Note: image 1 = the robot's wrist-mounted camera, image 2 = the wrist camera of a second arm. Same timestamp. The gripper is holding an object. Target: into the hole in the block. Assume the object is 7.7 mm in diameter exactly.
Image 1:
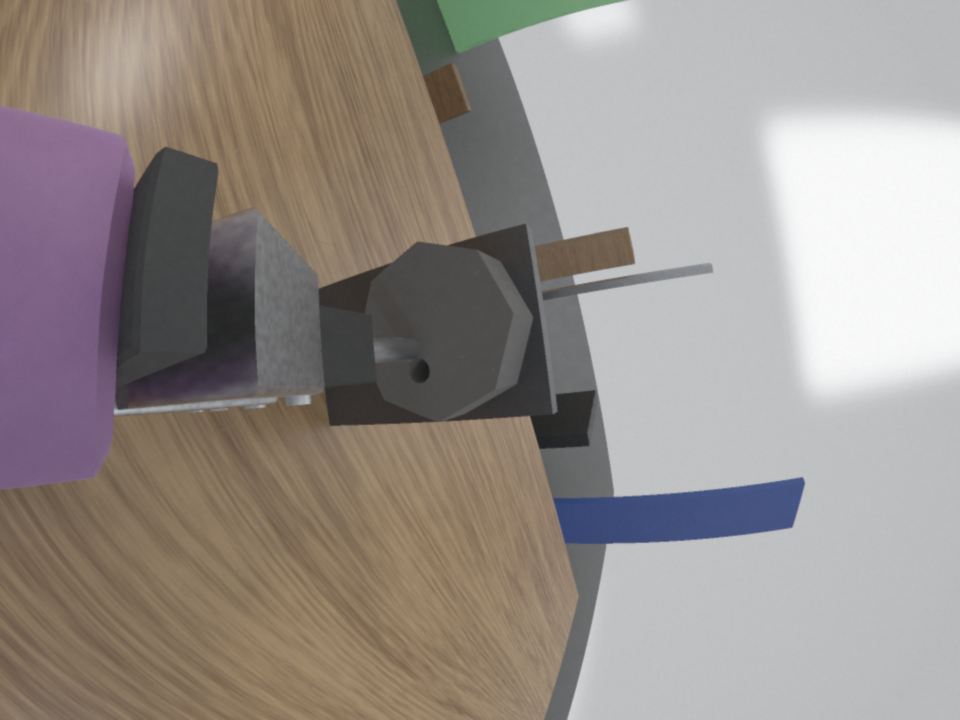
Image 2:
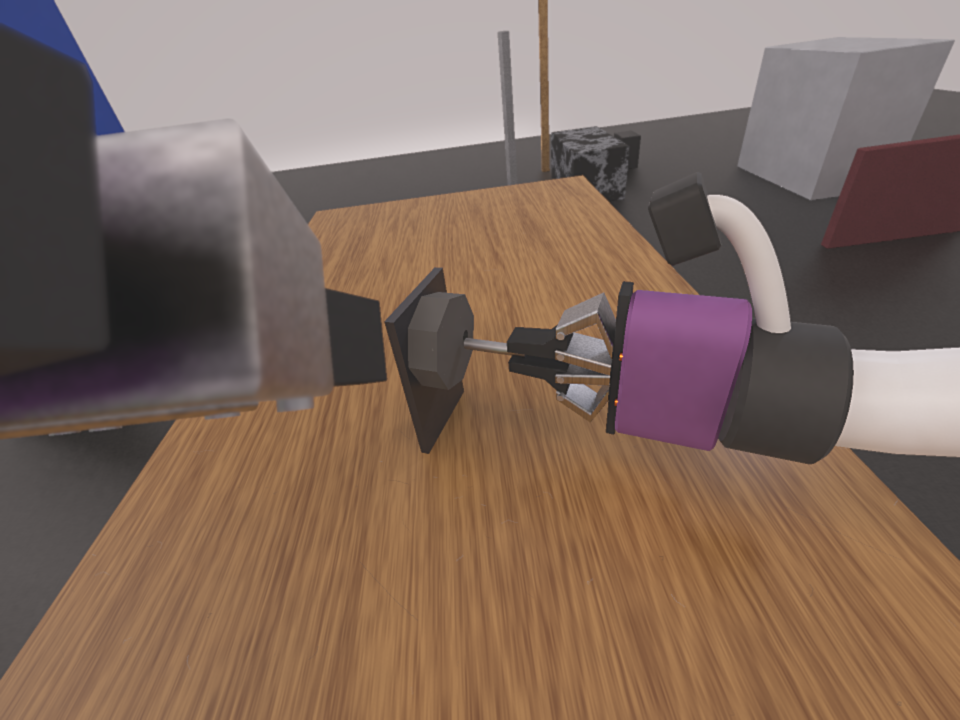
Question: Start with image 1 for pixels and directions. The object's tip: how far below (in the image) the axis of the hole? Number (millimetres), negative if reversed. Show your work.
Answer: Tip at (410, 349), hole at (419, 370)
Gap along the axis ≈ 3.3 mm
Pushed straight in, it lands at (416, 349)
Its miss has a component of 21.6 px up in the image
Scale that way ≈ 2.87 px/mm
Offset = 21.6 / 2.87 = 7.5 mm
So: -7.5
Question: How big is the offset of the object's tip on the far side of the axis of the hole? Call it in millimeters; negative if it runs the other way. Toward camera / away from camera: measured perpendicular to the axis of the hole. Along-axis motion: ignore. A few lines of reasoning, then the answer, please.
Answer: Image 1: tip at (410, 349), hole at (419, 370)
Image 2: tip at (466, 343), hole at (465, 336)
Let g be the gap along the axis, d the offset away from image 1's camera, and s the offset downward in image 1
s ≈ -7.5 mm
In image 1 it looks 2.2 mm out along the axis: 0.57 g + 0.82 d + 0.04 s = 2.2
In image 2 it looks 0.9 mm out along the axis: 0.93 g + 0.2 d + 0.31 s = 0.9
Solving: g = 3.3 mm, d = 0.8 mm
So: 0.8
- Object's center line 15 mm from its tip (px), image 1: (382, 350)
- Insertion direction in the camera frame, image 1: [0.43, -0.04, 0.90]
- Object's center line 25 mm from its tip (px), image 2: (501, 348)
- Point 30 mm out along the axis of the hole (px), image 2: (507, 341)
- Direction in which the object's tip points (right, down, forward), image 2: [-0.93, -0.14, 0.33]
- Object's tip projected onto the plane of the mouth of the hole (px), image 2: (461, 342)
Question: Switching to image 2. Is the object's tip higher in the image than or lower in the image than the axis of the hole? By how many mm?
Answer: Lower, 4.8 mm
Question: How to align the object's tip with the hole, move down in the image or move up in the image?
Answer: Up
